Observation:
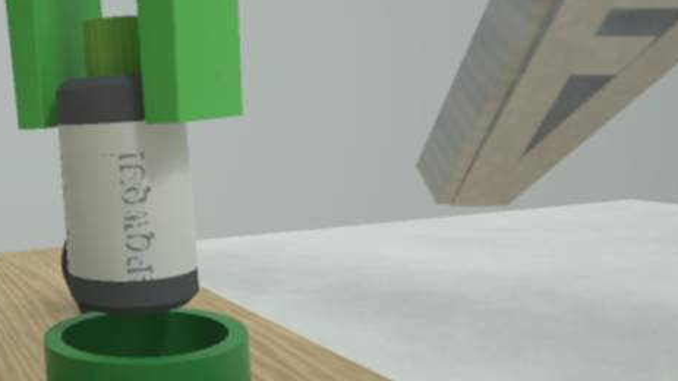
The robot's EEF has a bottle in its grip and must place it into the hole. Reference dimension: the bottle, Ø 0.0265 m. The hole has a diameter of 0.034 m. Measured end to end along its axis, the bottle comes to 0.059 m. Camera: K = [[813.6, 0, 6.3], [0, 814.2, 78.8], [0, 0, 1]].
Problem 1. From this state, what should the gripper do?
It's lined up and straight, so slide it straight in.
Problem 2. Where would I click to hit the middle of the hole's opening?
(143, 331)
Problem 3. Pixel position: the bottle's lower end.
(134, 300)
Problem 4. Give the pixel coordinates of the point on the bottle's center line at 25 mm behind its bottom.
(125, 179)
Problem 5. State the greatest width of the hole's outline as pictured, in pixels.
168 px
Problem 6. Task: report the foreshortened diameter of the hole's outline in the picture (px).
47 px
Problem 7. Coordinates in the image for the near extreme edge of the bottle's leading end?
(135, 314)
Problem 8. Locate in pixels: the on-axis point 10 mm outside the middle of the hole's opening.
(139, 282)
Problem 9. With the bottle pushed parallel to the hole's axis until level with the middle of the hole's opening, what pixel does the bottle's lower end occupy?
(137, 329)
